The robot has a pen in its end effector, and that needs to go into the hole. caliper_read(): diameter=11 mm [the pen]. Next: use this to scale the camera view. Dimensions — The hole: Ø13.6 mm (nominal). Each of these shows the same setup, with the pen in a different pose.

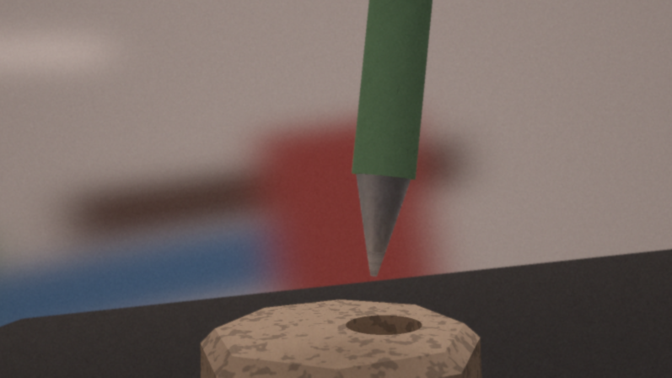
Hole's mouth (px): (383, 324)
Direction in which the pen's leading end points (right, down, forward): [-0.10, 0.99, -0.04]

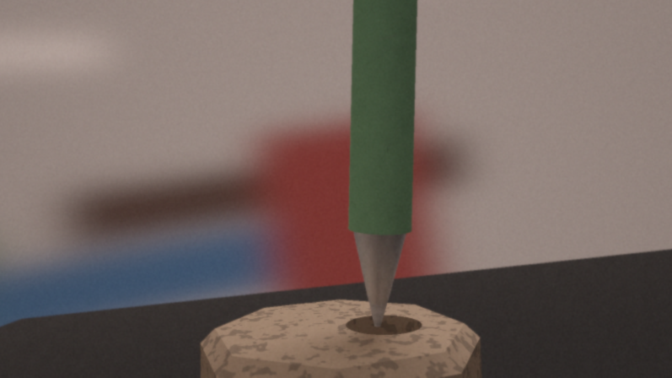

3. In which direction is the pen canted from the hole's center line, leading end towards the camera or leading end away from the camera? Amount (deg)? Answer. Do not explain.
Away, 5°
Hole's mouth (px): (383, 324)
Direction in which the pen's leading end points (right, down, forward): [-0.02, 1.00, 0.04]

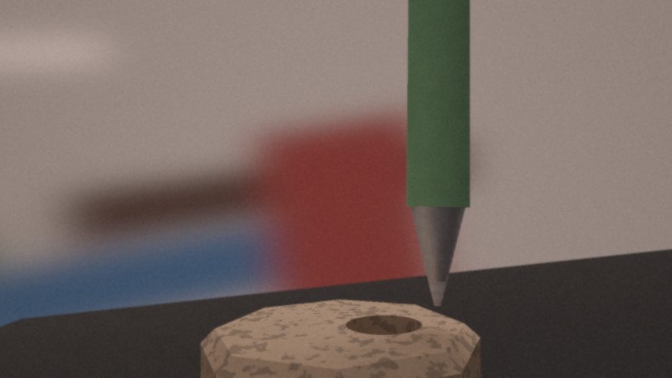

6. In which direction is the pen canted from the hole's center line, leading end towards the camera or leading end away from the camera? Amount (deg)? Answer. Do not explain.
Towards, 2°
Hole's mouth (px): (383, 324)
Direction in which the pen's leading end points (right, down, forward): [-0.02, 1.00, -0.08]

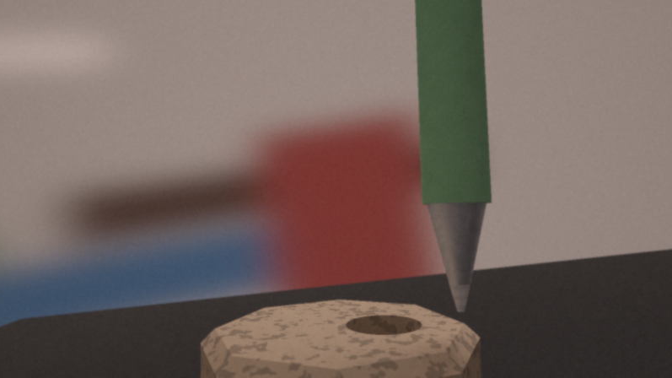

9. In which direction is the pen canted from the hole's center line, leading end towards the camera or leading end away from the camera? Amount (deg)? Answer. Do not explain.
Towards, 4°
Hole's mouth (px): (383, 324)
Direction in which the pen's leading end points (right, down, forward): [0.01, 0.99, -0.11]

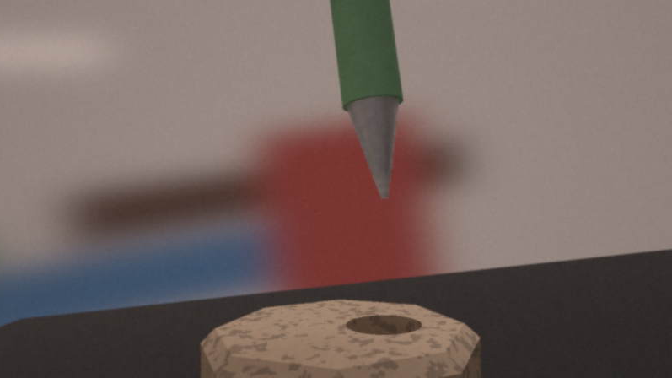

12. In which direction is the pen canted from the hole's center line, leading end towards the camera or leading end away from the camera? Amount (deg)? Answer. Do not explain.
Towards, 6°
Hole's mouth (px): (383, 324)
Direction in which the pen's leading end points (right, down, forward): [0.11, 0.98, -0.16]

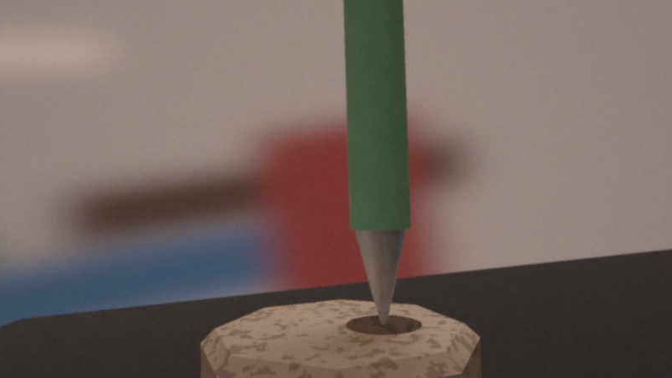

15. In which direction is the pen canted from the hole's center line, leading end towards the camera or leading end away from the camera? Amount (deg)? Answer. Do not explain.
0°
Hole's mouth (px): (383, 324)
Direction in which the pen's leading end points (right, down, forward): [0.03, 1.00, -0.05]

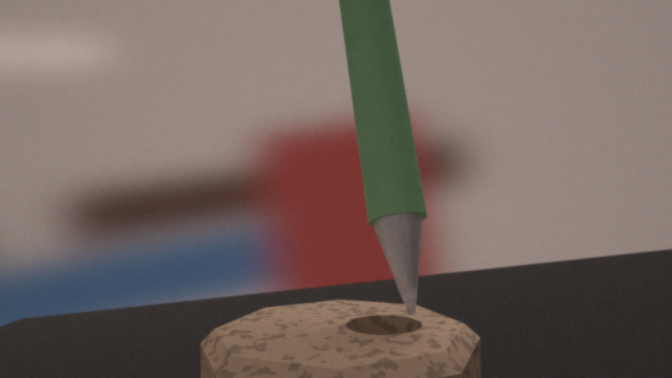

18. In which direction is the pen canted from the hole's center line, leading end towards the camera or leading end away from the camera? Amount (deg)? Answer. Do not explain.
Towards, 17°
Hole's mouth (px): (383, 324)
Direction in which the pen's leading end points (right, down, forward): [0.10, 0.93, -0.35]

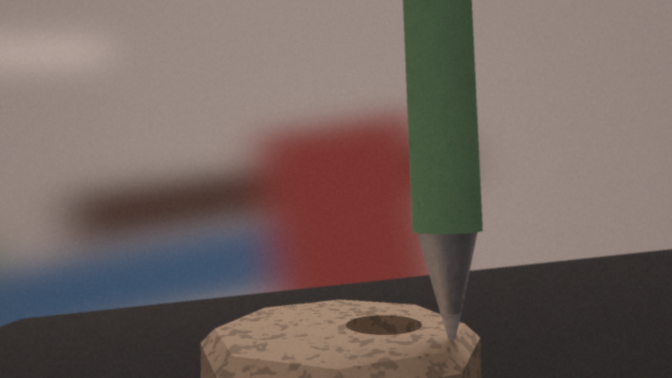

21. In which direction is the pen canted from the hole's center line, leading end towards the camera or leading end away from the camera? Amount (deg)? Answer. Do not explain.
0°
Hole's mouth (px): (383, 324)
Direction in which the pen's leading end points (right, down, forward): [0.03, 1.00, -0.05]
